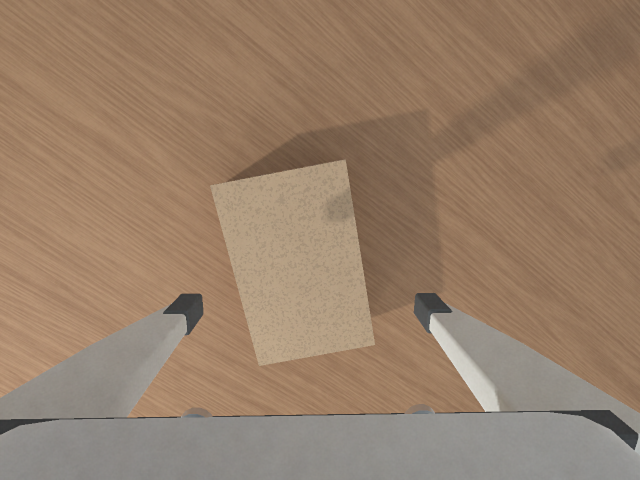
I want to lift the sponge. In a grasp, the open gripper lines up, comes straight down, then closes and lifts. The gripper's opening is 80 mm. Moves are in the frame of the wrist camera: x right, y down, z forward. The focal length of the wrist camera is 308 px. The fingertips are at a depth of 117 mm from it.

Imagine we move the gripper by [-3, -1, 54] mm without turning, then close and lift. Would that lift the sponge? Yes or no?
Yes

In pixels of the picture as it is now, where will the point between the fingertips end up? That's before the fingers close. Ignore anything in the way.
[307, 282]

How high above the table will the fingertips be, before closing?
7 mm
